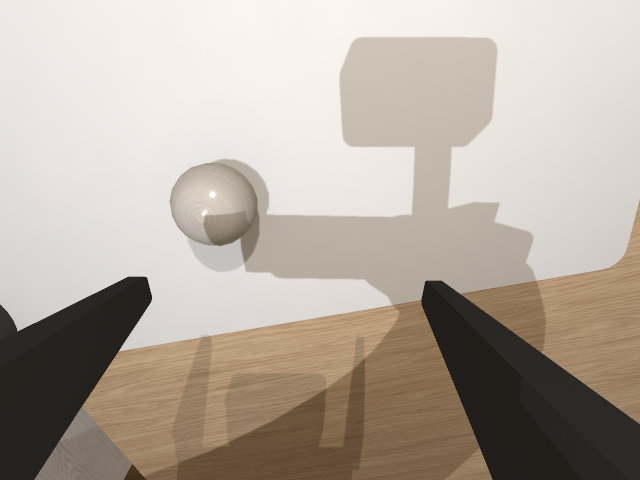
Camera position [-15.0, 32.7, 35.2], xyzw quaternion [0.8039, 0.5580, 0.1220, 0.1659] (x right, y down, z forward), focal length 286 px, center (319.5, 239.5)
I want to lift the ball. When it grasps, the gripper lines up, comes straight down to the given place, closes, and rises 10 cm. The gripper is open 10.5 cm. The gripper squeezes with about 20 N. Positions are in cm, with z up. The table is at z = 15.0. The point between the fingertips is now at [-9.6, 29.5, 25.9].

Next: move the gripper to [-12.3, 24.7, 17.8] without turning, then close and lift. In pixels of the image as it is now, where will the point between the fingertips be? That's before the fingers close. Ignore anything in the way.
[212, 207]

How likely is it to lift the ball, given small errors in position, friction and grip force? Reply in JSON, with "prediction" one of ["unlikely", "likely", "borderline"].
{"prediction": "likely"}

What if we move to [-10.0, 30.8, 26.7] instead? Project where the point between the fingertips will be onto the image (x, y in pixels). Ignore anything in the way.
[315, 282]

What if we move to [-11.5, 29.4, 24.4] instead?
[270, 233]

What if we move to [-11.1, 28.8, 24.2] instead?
[263, 244]

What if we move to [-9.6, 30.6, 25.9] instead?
[314, 280]

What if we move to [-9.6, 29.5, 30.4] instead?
[270, 393]

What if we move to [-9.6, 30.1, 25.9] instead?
[301, 285]

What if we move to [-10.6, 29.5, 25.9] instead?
[277, 269]

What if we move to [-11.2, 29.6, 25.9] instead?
[272, 253]
